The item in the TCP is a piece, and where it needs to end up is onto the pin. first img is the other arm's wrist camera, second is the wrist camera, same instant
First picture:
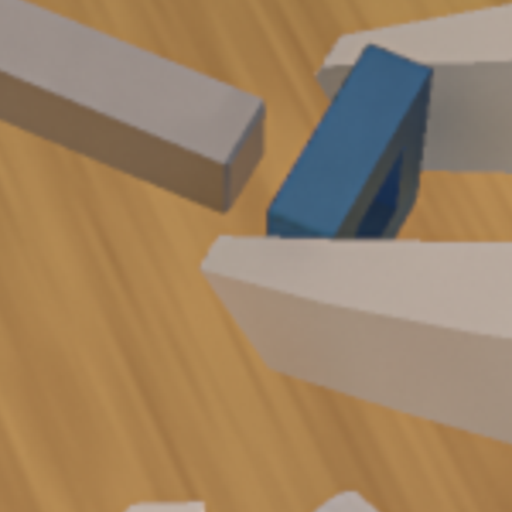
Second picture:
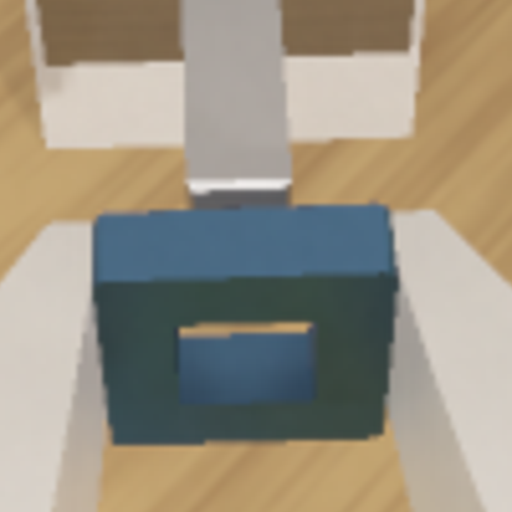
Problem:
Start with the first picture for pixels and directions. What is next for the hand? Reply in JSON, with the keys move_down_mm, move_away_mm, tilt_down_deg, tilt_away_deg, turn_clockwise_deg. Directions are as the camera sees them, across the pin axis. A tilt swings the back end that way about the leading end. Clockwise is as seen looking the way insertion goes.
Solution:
{"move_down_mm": -0.4, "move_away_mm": -0.5, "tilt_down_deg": 0, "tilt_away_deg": 0, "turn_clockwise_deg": 0}
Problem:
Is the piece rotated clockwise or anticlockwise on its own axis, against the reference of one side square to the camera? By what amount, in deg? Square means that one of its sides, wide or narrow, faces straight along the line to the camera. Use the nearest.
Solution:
33° clockwise
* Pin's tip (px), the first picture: (248, 159)
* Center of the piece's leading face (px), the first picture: (313, 192)
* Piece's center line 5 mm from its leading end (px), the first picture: (370, 215)
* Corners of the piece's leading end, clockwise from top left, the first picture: (369, 37), (357, 175), (261, 340), (264, 211)
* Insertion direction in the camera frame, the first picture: [-0.90, -0.40, 0.18]
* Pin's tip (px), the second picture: (239, 219)
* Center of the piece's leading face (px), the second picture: (242, 294)
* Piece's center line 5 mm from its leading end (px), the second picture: (245, 357)
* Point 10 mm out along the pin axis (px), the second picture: (245, 340)
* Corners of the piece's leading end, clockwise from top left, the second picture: (92, 209), (391, 199), (376, 369), (111, 378)
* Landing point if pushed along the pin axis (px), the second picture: (239, 224)
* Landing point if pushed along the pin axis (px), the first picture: (247, 164)
